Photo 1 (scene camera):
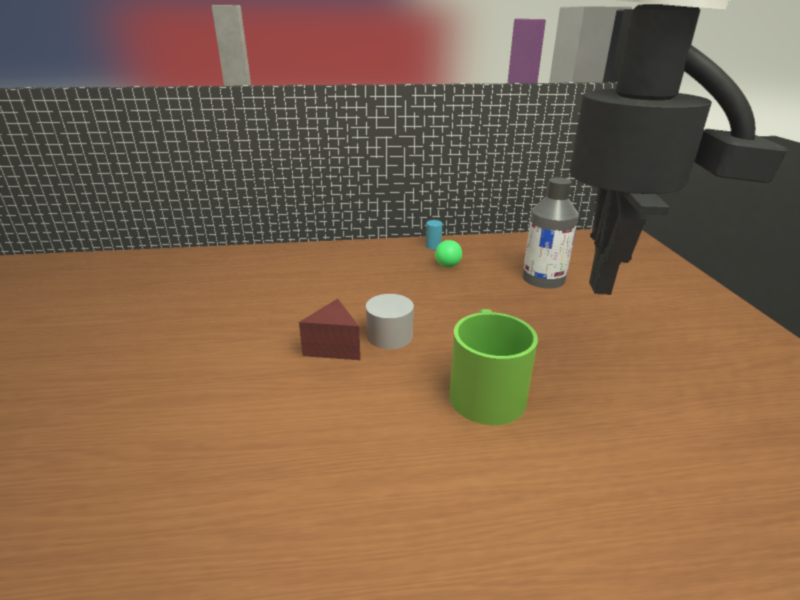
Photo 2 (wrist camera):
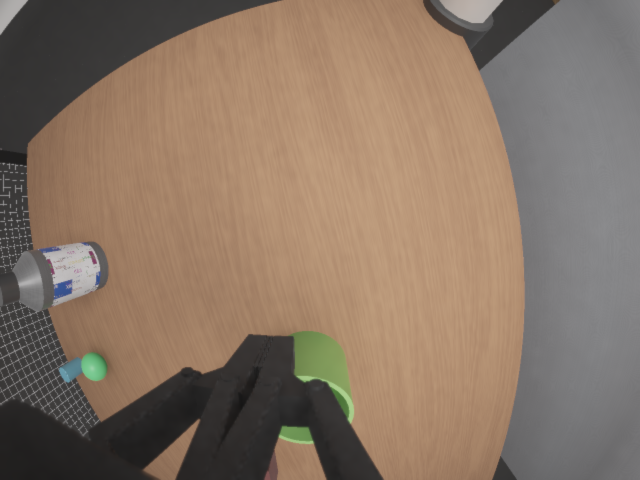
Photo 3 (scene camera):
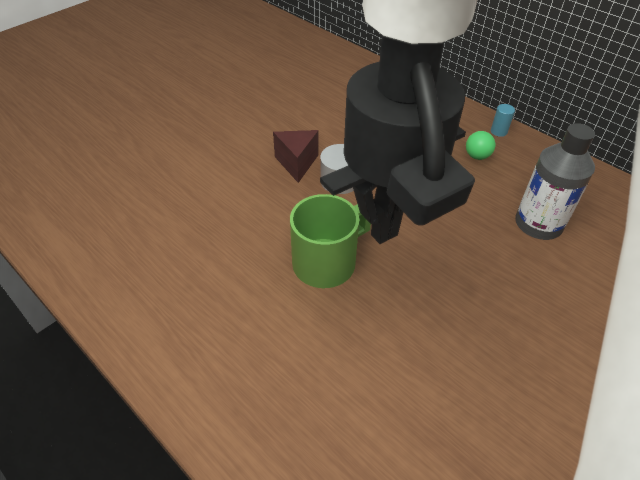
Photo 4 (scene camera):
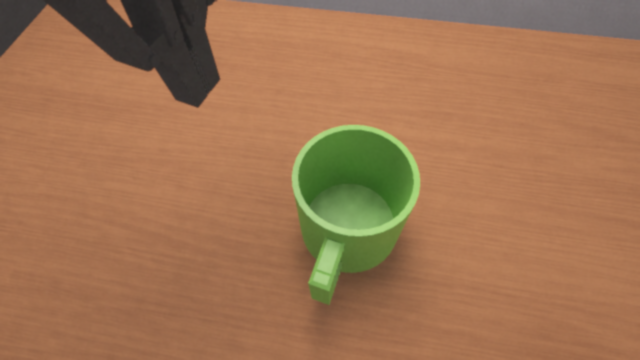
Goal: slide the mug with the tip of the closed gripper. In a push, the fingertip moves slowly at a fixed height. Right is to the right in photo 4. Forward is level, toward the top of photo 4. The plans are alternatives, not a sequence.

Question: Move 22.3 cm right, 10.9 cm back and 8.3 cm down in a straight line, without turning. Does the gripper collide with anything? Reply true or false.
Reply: false

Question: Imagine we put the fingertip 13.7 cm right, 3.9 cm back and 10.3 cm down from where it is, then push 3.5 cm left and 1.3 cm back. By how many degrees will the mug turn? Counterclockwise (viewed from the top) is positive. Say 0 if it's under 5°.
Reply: -17

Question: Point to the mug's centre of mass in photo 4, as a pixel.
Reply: (348, 214)

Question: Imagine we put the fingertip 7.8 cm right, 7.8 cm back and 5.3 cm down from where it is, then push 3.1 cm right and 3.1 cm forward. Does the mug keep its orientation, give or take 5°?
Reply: No.

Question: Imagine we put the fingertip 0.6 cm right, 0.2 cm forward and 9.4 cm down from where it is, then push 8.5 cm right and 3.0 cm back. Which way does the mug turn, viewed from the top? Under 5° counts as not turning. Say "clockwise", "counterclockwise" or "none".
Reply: clockwise
